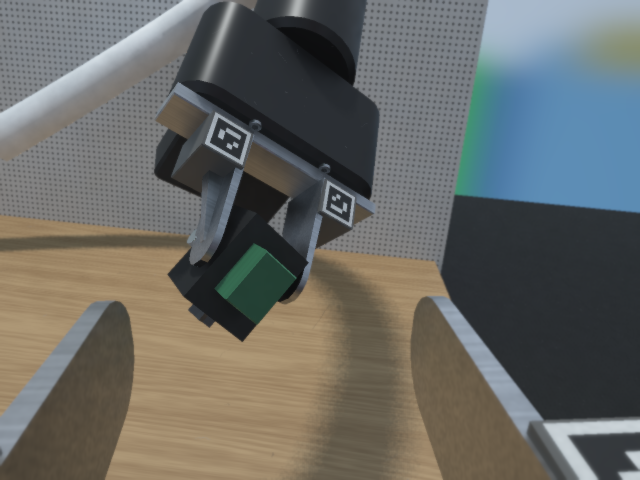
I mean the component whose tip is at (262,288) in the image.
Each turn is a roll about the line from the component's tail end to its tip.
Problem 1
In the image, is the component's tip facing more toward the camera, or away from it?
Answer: toward
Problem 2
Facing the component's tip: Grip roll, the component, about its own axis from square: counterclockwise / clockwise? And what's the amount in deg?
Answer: clockwise, 15 degrees
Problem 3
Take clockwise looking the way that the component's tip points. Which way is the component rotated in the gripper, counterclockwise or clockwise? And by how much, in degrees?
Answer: counterclockwise, 15 degrees
